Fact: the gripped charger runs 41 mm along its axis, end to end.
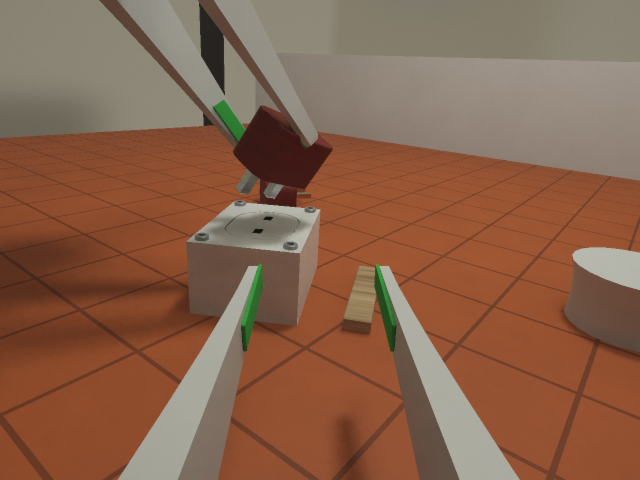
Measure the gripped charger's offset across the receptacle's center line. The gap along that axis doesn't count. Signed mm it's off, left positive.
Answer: 4 mm
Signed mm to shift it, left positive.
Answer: -4 mm
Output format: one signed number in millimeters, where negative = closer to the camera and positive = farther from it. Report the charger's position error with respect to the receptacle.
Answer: 3
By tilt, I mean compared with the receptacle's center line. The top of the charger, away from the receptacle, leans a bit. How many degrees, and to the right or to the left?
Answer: 31° to the right
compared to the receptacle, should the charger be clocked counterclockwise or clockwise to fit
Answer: counterclockwise
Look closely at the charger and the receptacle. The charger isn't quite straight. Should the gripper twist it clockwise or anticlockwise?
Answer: anticlockwise
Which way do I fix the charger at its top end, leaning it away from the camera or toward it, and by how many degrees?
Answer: Away from the camera, 8°
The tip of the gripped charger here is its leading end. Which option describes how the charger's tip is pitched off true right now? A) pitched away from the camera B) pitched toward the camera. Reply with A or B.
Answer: A
